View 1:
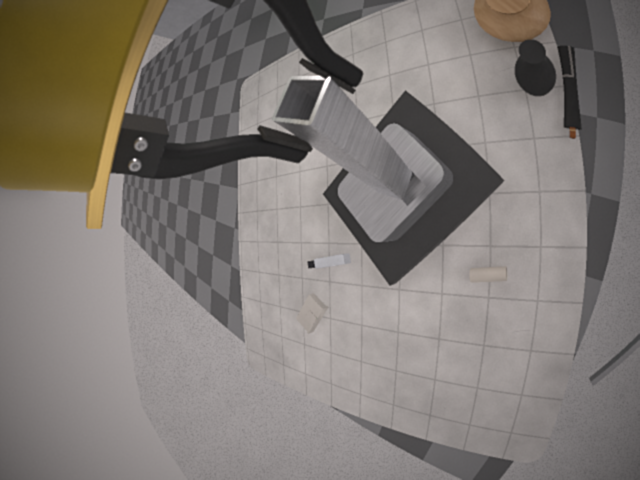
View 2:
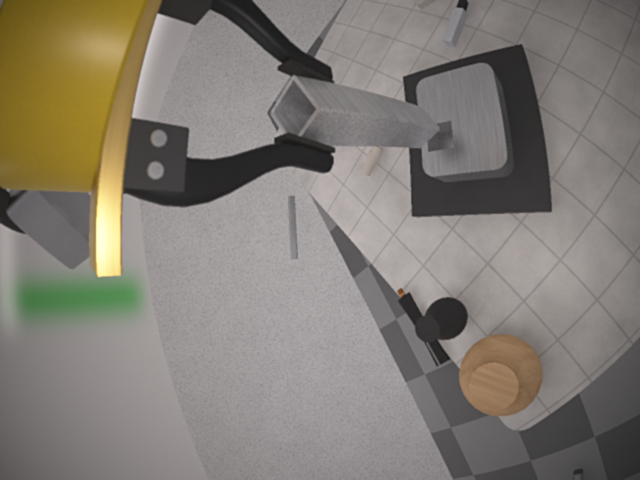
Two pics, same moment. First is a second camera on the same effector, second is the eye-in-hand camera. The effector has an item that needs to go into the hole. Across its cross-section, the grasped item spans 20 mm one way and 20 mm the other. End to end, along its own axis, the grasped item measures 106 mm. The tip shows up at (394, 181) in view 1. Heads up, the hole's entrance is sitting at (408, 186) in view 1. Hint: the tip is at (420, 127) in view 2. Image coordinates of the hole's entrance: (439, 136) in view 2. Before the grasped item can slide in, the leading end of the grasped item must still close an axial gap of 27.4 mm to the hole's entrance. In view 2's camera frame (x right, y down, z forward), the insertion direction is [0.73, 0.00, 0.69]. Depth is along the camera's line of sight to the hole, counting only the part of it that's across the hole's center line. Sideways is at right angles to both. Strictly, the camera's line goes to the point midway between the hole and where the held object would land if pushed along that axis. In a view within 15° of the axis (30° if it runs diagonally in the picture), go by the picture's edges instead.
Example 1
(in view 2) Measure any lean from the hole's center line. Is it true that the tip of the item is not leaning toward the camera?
Yes
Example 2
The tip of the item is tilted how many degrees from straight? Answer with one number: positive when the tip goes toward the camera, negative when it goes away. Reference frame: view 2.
-10°
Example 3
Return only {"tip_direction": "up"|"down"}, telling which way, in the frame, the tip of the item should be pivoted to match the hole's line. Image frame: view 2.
{"tip_direction": "down"}
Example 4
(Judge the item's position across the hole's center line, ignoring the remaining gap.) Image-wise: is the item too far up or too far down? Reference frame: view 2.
Too far down
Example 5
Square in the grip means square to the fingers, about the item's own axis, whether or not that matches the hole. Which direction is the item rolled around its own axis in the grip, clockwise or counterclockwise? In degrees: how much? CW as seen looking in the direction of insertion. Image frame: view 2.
Counterclockwise, 30 deg
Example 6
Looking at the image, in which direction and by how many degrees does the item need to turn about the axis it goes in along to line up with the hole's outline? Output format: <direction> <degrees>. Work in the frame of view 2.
clockwise 30
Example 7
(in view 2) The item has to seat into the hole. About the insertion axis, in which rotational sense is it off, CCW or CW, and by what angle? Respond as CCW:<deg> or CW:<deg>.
CCW:30
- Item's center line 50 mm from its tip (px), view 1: (363, 153)
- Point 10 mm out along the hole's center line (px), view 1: (402, 185)
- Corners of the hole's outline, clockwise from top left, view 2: (426, 125), (451, 120), (454, 147), (428, 152)
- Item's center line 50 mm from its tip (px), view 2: (378, 120)
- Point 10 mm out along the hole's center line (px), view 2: (433, 132)
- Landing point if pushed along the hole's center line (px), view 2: (438, 139)
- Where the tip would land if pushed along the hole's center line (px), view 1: (410, 186)
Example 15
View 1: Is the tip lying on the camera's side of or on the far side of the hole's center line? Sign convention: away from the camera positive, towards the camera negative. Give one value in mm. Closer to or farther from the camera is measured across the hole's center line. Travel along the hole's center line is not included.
-2.2
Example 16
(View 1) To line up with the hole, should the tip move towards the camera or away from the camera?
Away
